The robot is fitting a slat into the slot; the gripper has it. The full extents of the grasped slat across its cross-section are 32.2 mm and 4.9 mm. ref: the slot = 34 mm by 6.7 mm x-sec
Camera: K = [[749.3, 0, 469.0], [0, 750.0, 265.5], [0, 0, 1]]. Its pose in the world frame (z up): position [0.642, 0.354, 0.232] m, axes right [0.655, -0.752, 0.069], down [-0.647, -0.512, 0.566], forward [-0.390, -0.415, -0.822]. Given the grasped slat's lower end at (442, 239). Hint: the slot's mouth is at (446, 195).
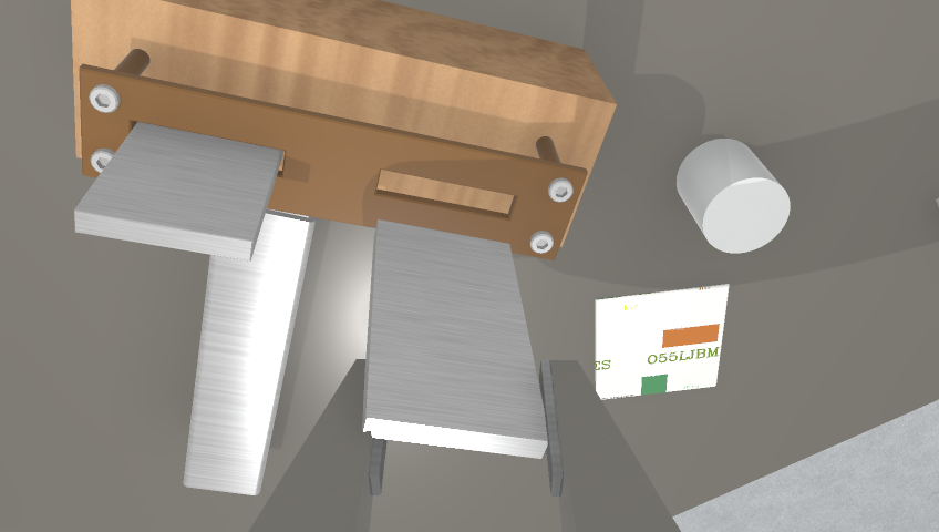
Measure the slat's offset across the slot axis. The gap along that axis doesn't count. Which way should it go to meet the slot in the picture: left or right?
Right
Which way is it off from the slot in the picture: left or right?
Left
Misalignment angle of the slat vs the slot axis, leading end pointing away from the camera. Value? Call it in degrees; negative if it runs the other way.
0
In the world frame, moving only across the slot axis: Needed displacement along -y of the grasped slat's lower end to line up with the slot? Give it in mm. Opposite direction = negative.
-2.9
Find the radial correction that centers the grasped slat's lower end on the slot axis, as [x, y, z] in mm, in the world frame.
[5.8, 2.9, 0.0]
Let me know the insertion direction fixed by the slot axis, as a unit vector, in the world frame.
[0.00, 0.00, -1.00]
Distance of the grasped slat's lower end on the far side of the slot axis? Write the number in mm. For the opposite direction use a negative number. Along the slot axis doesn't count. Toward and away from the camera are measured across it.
6.1
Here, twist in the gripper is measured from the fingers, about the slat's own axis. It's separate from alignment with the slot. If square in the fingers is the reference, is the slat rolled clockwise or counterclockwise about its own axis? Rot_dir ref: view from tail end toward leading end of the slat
clockwise
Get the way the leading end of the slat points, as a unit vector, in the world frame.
[0.00, 0.00, -1.00]
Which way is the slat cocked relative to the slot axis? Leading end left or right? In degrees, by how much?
0°
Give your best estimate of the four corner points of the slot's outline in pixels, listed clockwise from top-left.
(381, 170), (516, 196), (509, 219), (375, 194)
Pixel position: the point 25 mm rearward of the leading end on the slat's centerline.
(447, 303)
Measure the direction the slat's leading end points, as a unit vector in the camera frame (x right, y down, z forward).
[-0.07, -0.57, 0.82]
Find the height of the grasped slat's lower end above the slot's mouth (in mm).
10.4
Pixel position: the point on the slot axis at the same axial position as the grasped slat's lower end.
(448, 217)
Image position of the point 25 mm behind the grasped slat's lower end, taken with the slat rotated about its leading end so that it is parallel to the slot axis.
(447, 303)
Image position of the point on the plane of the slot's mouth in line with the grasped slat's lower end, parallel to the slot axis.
(440, 217)
